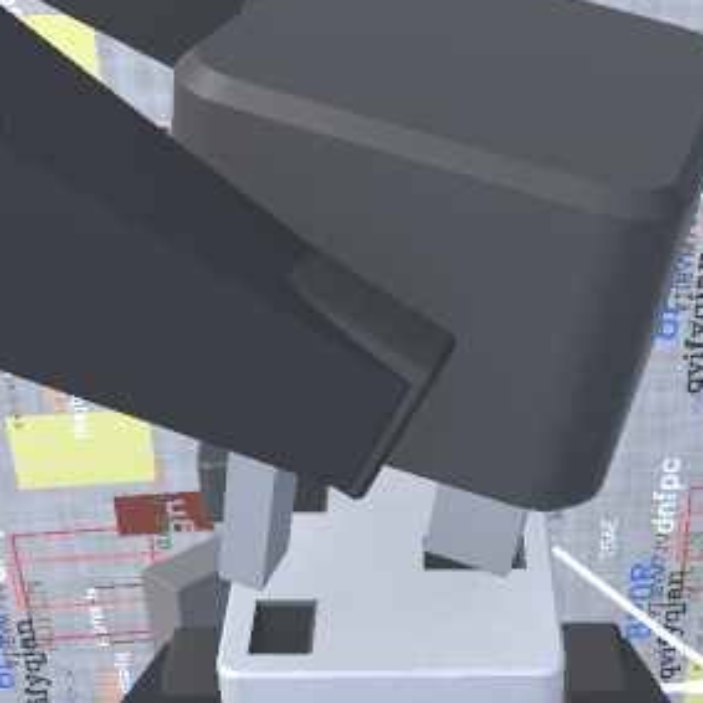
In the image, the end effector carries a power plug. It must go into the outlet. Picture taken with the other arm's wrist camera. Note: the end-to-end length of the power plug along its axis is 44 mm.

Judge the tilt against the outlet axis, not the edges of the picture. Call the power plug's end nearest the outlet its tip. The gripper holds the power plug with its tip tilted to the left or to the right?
The tip is tilted to the left.
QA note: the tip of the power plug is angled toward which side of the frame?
Left
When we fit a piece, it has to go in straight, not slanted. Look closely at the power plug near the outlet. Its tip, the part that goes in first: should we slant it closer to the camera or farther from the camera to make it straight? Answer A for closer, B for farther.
A
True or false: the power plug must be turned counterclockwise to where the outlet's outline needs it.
True
